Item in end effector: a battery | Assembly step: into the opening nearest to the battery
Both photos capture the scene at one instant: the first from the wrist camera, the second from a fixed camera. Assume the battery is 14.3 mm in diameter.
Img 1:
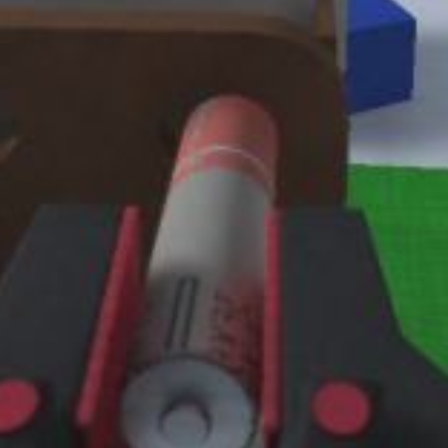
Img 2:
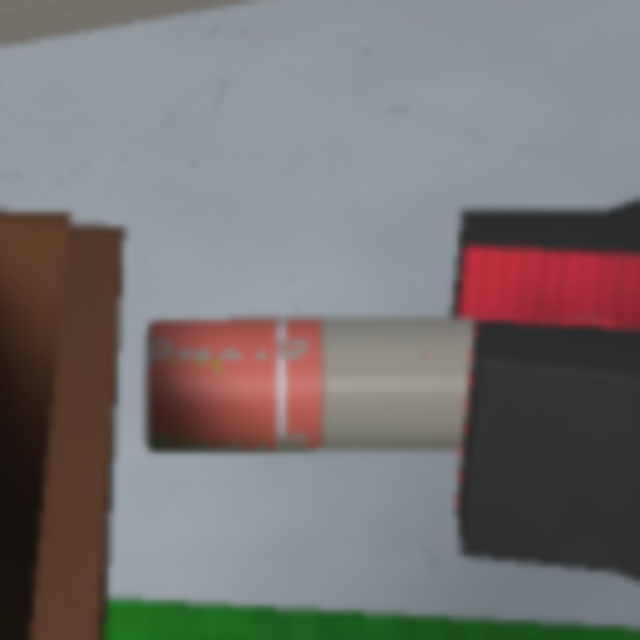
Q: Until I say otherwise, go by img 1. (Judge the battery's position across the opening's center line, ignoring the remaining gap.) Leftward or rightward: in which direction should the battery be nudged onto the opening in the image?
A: Leftward
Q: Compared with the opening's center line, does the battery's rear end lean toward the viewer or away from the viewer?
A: toward
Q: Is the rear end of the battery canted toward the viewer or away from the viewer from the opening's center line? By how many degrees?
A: toward, 3.3°
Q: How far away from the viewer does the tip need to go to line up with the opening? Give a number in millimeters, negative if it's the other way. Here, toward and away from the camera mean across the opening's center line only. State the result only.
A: 1.8
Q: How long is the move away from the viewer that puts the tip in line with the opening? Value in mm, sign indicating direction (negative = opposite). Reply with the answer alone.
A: 1.8
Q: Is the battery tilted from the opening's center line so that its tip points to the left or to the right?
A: right
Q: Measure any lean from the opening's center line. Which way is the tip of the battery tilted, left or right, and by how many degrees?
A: Right, 1.9 degrees
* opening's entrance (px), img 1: (206,131)
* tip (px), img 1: (231,137)
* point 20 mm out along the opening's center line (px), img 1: (193,220)
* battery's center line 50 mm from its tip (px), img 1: (186,417)
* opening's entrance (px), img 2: (114,414)
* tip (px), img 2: (147,386)
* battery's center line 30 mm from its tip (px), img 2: (423,383)
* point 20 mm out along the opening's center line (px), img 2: (300,420)
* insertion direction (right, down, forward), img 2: [-1.00, -0.05, -0.08]
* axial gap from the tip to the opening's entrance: 3.4 mm
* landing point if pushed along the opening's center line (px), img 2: (116,385)
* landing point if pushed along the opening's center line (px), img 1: (232,124)
